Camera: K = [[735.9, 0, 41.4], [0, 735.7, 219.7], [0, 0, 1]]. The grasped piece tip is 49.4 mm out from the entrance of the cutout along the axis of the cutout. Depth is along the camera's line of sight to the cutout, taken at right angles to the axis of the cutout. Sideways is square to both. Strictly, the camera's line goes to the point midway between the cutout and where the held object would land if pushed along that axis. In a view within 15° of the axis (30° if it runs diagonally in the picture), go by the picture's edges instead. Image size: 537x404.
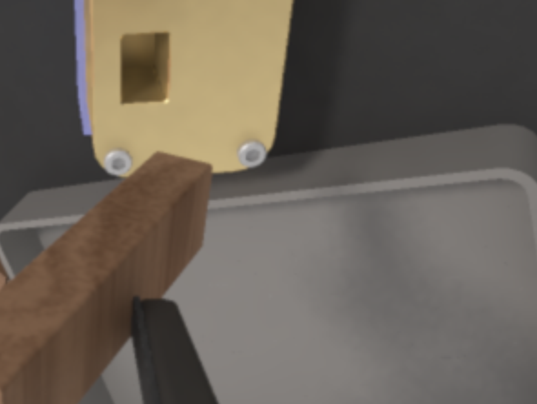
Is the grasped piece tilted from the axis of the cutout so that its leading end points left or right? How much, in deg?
29° right

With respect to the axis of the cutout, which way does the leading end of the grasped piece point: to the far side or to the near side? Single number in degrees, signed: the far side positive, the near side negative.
+17

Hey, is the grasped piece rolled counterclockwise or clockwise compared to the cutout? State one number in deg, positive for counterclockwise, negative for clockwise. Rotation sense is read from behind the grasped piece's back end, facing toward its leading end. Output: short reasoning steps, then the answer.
Across its leading end, its midline runs from (158, 191) to (205, 204)
Matched to the cutout, that would run from (158, 192) to (205, 203)
So it's rolled about 2° clockwise
So: -2
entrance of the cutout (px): (145, 69)
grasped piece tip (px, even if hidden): (181, 197)
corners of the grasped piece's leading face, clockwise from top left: (161, 153), (210, 165), (200, 240), (154, 227)
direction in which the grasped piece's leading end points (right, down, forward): [0.52, -0.43, 0.74]
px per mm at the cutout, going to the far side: 4.2
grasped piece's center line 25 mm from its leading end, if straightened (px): (213, 297)
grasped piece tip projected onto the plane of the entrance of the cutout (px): (142, 75)
